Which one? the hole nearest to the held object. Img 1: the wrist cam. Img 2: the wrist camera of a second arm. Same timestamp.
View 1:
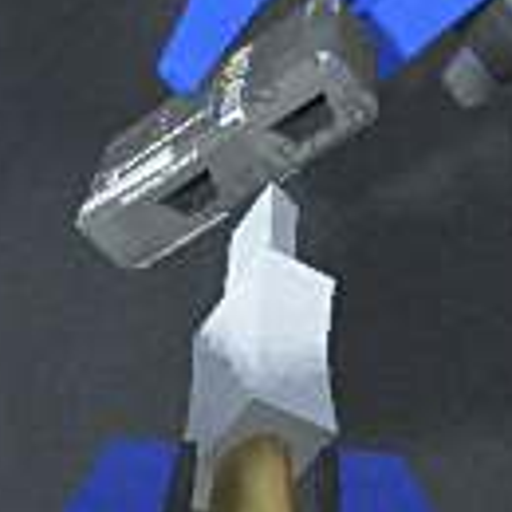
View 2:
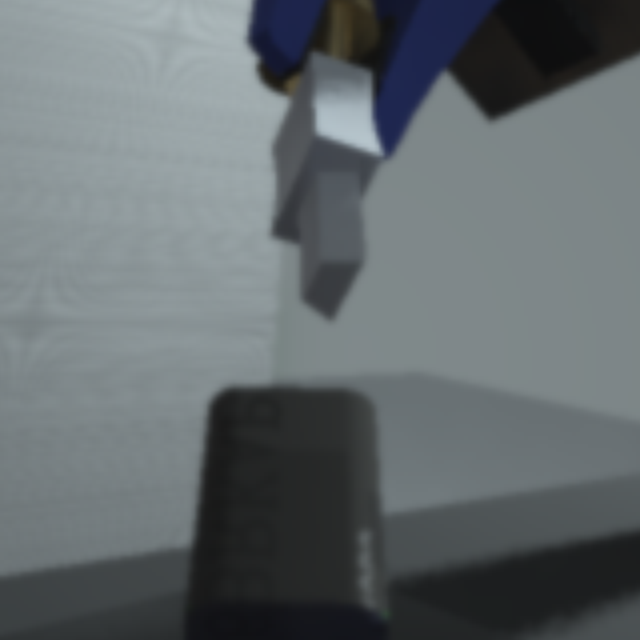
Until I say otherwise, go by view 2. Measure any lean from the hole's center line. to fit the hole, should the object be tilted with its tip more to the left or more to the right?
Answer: left

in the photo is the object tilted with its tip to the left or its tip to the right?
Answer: right

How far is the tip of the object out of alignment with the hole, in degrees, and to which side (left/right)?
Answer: 2 degrees, right

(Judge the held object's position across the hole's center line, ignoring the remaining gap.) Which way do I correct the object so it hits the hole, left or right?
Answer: left

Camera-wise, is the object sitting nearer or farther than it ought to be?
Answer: farther

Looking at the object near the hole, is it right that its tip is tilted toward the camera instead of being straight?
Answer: No
